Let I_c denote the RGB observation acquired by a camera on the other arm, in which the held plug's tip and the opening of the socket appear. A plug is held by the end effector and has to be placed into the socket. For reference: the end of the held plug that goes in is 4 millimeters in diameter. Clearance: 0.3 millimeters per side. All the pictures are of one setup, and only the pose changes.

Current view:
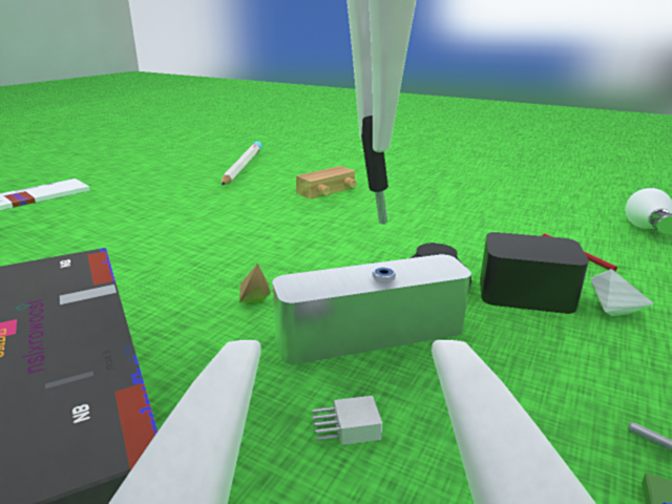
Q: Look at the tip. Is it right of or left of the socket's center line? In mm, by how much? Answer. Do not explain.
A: Left, 1.5 mm
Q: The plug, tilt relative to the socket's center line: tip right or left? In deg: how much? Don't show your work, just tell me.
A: Right, 9°
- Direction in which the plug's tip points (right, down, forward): [0.17, 0.80, 0.58]

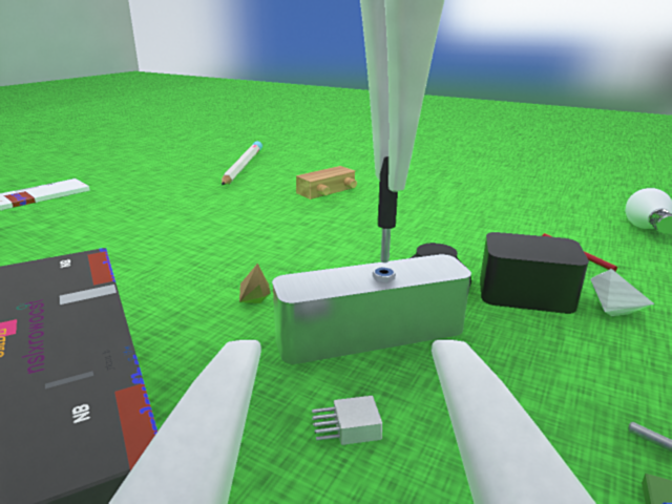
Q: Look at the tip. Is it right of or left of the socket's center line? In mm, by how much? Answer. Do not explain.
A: 0.0 mm
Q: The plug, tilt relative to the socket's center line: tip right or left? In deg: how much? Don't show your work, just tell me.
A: 0°
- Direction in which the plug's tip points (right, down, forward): [-0.01, 0.90, 0.43]

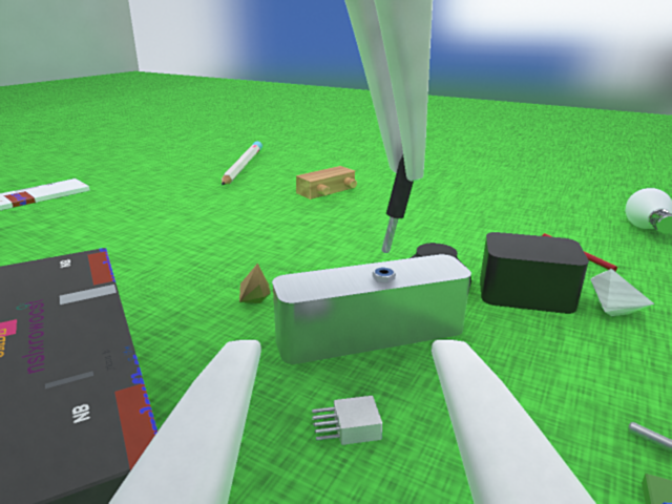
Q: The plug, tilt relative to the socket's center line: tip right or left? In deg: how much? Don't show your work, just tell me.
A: Left, 11°
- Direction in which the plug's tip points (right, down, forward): [-0.20, 0.90, 0.39]

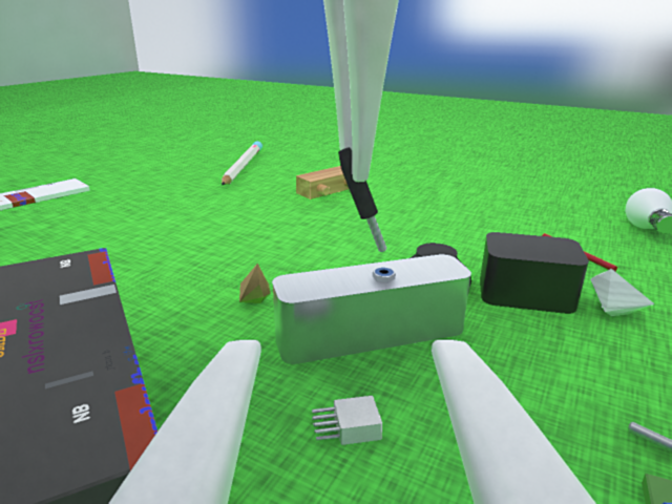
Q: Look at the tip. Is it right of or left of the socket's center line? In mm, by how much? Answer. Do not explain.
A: Left, 0.9 mm
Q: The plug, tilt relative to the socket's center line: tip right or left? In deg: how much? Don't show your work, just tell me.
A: Right, 22°
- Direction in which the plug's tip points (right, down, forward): [0.37, 0.86, 0.36]

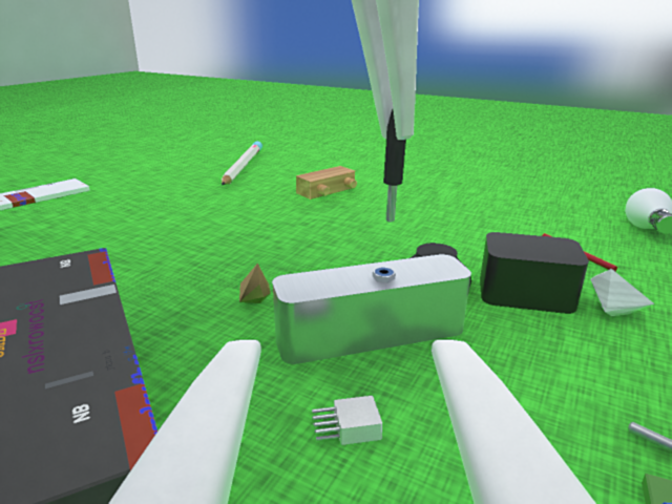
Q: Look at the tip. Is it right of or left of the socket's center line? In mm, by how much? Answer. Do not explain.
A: Right, 1.4 mm
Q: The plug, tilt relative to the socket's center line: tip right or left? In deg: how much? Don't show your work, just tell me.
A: Left, 1°
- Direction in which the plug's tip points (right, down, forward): [-0.02, 0.88, 0.47]

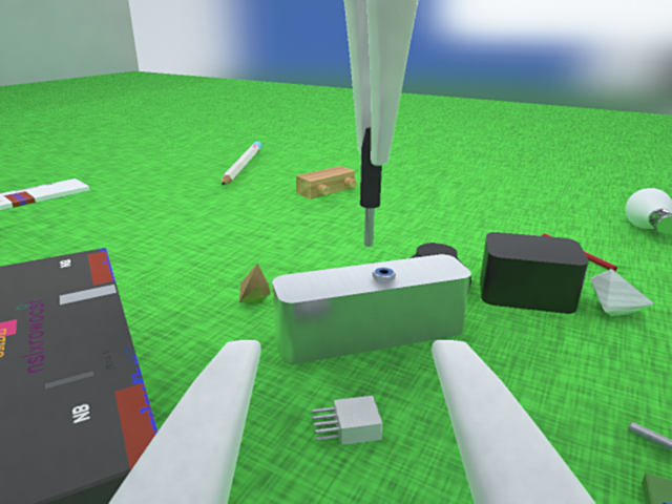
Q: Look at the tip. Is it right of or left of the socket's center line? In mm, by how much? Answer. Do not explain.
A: Left, 7.4 mm
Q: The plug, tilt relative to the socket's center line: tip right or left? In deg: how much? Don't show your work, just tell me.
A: 0°
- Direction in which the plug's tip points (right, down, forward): [-0.01, 0.90, 0.43]
